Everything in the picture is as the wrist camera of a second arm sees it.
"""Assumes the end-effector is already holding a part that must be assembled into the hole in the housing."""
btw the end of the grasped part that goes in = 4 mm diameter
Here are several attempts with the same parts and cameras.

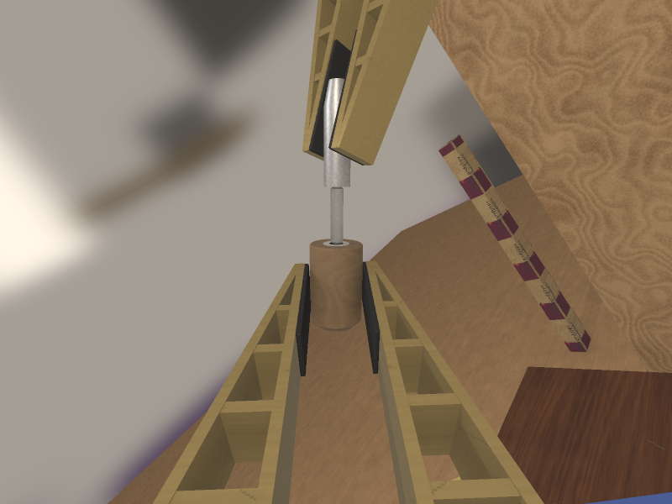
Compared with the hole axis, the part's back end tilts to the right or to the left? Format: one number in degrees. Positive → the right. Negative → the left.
0

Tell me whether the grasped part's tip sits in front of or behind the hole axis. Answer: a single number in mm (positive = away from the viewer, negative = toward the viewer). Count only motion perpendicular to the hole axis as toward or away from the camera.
-0.3

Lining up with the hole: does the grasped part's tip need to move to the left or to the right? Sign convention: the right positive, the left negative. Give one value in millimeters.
-0.2
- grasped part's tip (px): (336, 243)

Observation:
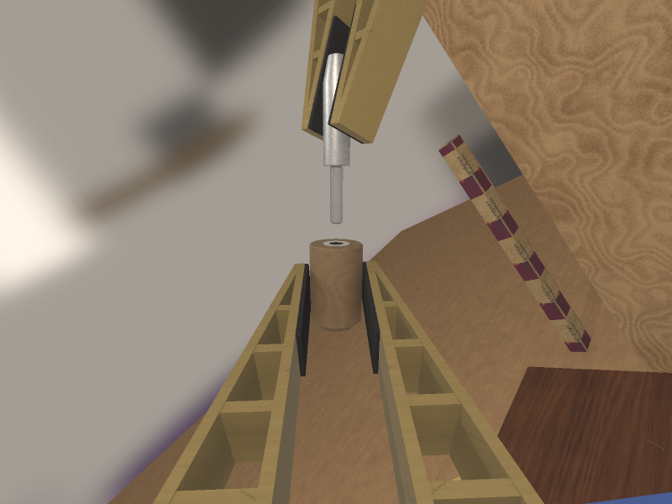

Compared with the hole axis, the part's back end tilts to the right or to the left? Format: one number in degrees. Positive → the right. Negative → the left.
0

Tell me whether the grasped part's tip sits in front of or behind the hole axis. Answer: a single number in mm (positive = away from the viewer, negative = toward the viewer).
0.0

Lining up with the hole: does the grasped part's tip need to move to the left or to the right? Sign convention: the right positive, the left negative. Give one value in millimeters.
0.0
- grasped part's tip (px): (336, 223)

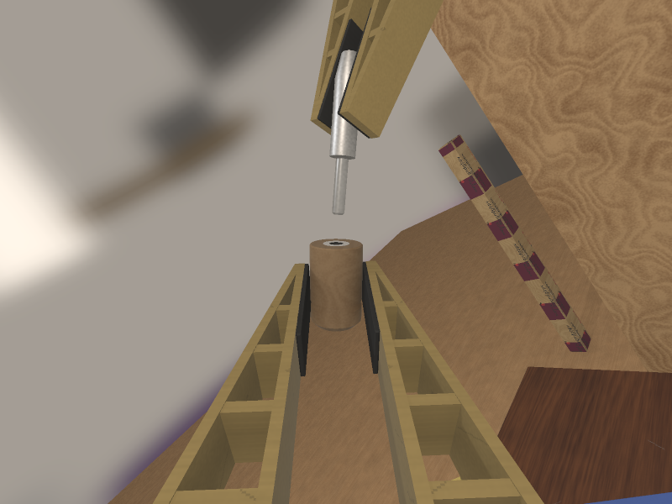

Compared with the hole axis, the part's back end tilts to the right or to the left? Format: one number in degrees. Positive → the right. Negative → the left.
4

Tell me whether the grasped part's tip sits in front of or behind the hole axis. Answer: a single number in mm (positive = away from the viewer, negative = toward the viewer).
1.0

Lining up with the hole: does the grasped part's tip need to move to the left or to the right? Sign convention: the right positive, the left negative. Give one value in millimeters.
-0.5
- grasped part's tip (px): (338, 214)
